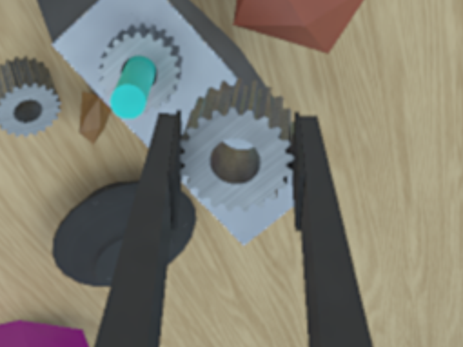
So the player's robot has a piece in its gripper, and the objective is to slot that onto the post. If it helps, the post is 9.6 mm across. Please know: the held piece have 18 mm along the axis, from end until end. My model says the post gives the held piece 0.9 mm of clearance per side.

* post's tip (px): [128, 102]
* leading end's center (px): [241, 128]
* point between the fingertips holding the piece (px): [237, 138]
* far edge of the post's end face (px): [126, 119]
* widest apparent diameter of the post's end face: 36 px
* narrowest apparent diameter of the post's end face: 34 px
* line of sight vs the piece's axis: 25°
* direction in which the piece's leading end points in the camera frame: [0.08, -0.37, 0.93]
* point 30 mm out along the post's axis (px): [114, 136]
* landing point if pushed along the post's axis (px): [238, 105]
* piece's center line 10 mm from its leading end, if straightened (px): [243, 141]
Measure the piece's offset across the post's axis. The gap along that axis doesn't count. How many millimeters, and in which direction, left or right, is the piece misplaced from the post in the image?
29.3 mm, right
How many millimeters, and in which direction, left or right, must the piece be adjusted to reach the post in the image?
29.3 mm, left
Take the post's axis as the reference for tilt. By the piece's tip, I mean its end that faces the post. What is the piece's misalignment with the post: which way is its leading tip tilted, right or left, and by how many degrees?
Right, 6 degrees
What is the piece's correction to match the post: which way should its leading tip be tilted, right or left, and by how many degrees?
Left, 6 degrees
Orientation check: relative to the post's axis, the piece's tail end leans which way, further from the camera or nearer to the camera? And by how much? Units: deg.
9° further
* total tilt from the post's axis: 10°
